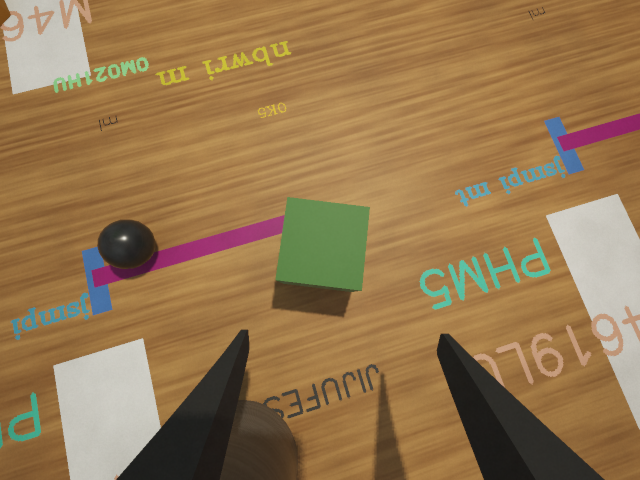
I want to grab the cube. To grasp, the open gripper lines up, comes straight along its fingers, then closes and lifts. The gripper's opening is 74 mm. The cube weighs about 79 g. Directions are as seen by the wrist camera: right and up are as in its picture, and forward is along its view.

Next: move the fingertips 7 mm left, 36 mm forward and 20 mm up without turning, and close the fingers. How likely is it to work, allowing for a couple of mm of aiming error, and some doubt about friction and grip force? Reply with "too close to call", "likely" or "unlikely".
unlikely

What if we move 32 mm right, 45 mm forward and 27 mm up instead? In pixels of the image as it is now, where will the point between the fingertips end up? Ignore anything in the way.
(398, 263)
